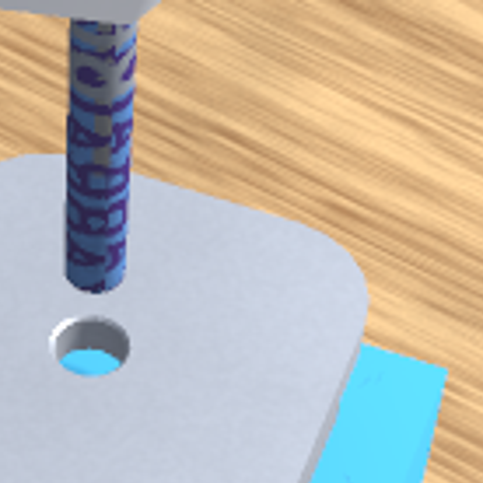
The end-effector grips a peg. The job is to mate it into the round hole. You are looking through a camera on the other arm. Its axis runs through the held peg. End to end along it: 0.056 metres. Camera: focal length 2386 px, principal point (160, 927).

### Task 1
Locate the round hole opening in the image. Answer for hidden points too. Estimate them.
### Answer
(90, 345)

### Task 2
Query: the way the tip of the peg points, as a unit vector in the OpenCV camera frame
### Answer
[-0.05, 0.47, 0.88]

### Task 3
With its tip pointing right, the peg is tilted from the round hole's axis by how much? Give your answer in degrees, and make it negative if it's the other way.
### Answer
-0.1

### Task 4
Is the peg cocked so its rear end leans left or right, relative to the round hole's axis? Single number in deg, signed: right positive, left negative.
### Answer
+0.1

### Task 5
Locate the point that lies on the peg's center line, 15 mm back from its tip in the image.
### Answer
(99, 138)

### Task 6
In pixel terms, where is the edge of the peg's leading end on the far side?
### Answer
(94, 259)

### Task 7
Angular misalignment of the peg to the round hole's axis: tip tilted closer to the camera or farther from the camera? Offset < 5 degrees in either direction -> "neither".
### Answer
neither

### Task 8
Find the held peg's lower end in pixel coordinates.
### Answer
(94, 276)

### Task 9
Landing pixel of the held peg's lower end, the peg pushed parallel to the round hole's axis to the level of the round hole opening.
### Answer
(92, 345)
